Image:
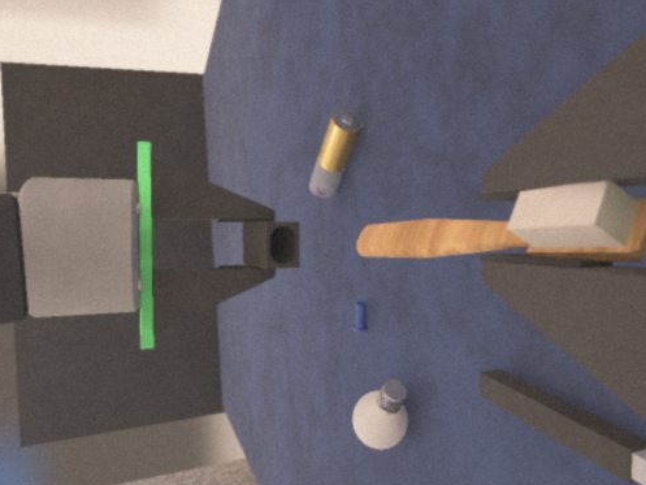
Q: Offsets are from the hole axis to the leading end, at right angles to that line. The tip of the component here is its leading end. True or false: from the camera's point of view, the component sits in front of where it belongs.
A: False
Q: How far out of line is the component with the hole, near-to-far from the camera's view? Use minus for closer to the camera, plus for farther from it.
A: +12 mm
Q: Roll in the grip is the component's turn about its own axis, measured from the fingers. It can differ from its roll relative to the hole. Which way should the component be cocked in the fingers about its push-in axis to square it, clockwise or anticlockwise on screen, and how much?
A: anticlockwise, 27°
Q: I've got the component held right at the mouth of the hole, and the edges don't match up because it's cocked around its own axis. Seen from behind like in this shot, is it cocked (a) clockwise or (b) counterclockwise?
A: a
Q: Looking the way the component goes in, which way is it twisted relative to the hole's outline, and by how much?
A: Clockwise, 27°
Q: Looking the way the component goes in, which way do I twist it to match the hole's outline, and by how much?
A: Counterclockwise, 27°
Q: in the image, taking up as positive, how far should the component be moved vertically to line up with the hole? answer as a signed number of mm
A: -4 mm
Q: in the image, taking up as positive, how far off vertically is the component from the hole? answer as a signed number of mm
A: +4 mm
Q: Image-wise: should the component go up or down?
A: Down
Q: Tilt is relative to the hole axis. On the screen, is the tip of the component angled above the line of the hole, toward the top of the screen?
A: No
